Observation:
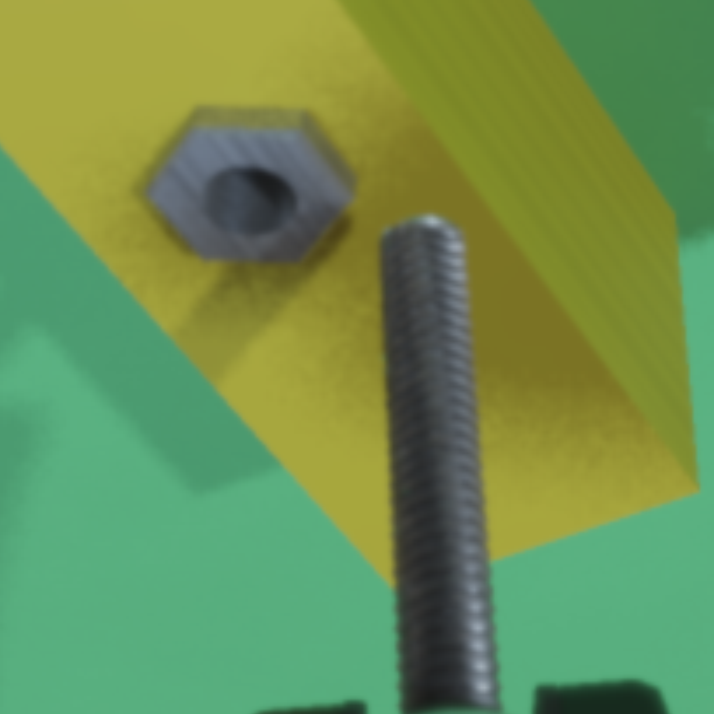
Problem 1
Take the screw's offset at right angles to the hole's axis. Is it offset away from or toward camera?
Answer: Toward
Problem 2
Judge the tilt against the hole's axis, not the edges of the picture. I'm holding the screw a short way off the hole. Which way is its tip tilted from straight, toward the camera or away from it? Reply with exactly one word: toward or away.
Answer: toward
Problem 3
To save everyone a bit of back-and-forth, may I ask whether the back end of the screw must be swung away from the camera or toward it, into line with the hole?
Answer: Toward
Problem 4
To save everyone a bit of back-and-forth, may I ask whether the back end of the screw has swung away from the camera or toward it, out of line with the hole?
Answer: Away
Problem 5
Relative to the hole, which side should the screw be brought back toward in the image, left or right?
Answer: Left
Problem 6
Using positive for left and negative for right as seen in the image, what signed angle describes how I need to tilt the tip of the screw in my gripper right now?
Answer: -6°
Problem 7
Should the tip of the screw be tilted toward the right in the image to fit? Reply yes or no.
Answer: yes
